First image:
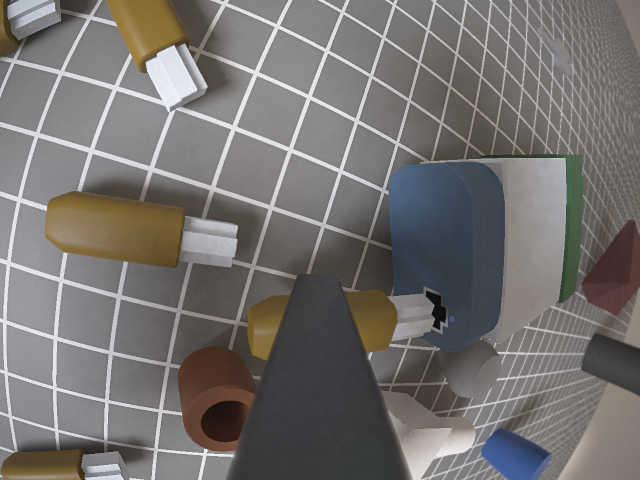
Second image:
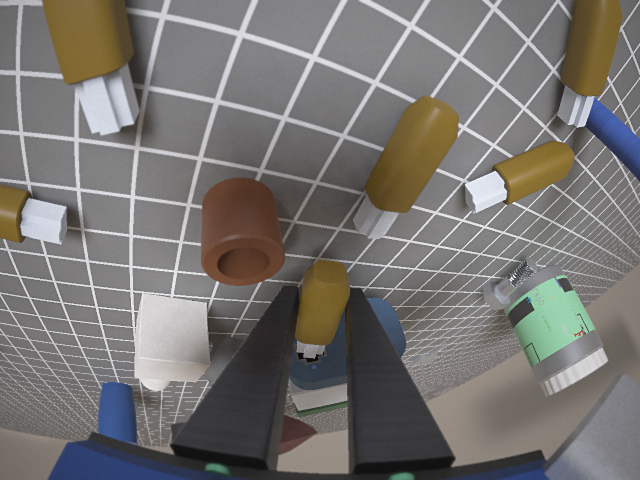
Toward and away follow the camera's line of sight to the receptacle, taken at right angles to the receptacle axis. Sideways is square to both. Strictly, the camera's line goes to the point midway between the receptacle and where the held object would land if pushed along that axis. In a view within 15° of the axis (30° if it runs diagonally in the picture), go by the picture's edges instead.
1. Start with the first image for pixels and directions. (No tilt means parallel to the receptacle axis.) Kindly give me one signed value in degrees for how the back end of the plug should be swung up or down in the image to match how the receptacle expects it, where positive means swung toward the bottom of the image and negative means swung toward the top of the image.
+12°
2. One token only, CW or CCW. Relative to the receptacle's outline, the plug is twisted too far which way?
CW
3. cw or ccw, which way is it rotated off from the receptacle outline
cw
